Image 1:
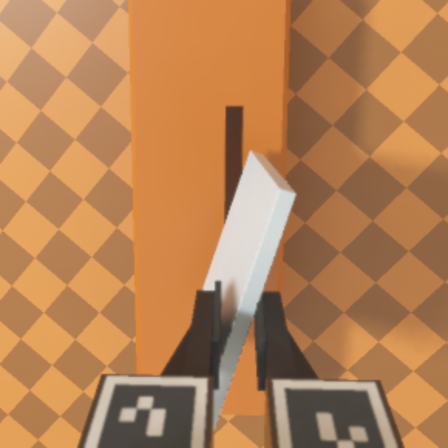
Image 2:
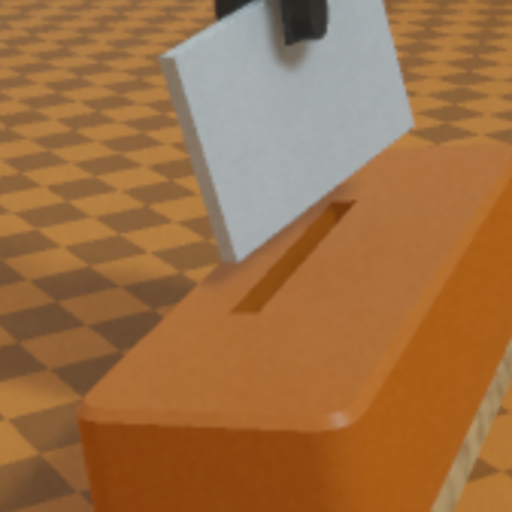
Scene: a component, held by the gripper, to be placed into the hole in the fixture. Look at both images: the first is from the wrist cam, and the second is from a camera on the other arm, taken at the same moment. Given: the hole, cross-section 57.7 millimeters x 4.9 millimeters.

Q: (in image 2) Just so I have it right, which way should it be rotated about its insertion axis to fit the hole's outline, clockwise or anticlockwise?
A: Anticlockwise

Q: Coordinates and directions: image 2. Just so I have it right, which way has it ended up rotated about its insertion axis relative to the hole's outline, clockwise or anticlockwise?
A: Clockwise

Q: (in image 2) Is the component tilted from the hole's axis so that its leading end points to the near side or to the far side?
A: far side

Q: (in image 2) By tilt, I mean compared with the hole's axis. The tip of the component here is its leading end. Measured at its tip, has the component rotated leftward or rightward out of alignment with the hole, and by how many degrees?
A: Rightward, 8.2°

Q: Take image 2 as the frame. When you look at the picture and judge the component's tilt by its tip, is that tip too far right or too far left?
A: The tip is too far right.

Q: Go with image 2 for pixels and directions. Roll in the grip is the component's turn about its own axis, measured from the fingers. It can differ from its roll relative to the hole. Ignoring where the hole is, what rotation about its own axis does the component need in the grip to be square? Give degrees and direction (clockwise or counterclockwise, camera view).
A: 18.3° counterclockwise

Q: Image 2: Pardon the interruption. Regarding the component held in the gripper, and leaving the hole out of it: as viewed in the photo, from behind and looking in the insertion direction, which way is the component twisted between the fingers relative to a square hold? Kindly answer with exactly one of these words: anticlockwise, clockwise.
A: clockwise

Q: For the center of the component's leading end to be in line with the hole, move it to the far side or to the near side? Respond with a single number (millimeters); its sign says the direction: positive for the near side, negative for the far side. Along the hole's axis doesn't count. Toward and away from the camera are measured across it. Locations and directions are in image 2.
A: 7

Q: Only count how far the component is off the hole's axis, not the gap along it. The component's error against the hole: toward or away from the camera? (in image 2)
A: Away
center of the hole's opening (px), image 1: [233, 207]
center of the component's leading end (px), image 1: [221, 253]
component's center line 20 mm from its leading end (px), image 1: [230, 289]
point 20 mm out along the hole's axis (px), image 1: [233, 243]
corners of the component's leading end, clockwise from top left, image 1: [250, 150], [262, 154], [193, 354], [181, 351]
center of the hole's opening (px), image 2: [299, 251]
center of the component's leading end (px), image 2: [324, 190]
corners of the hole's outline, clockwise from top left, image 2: [332, 201], [357, 200], [258, 313], [229, 313]
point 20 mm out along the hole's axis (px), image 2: [284, 141]
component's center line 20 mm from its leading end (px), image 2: [295, 86]
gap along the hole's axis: 8 mm
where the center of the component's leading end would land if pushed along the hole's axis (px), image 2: [330, 234]
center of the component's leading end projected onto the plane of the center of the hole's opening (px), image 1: [222, 237]

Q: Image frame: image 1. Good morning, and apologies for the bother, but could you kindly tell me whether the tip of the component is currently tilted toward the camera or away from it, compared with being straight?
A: Away

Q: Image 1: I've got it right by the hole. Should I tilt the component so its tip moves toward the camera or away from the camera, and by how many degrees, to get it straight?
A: Tip toward the camera, 6.6°
